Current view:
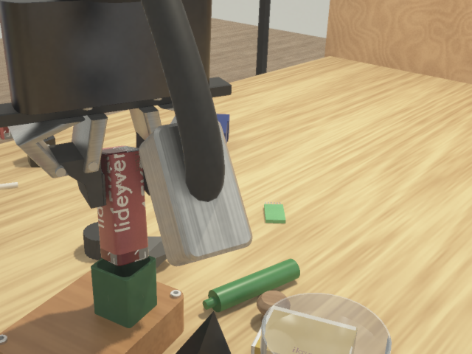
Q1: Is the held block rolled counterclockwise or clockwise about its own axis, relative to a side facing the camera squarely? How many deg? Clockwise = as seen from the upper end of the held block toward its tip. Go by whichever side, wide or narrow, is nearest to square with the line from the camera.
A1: Counterclockwise, 29°
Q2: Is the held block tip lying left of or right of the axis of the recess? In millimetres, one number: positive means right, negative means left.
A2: +0.8
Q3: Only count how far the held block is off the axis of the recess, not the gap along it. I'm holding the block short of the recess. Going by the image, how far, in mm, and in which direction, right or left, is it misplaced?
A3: 0.8 mm, right
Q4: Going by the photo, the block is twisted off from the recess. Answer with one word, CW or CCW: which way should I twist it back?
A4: CCW
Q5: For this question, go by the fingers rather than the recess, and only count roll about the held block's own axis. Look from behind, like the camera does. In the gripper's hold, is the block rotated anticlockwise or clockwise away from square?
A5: It's rotated anticlockwise by 12 degrees.
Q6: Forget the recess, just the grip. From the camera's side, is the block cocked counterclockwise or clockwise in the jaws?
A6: counterclockwise
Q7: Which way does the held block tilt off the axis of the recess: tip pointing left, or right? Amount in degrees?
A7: Right, 1°
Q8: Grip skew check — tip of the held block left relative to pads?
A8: Yes
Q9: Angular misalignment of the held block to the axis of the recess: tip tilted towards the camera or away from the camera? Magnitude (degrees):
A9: Towards, 13°
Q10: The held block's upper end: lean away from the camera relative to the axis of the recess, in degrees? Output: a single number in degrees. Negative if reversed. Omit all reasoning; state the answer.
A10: +13
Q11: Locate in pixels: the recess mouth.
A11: [123, 262]
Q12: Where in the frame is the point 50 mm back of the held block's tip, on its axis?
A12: [118, 166]
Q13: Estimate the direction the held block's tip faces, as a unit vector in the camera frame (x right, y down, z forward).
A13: [0.03, 0.98, 0.20]
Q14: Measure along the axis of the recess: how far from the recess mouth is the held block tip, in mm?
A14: 2.8 mm
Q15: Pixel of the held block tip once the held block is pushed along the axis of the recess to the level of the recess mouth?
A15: [125, 262]
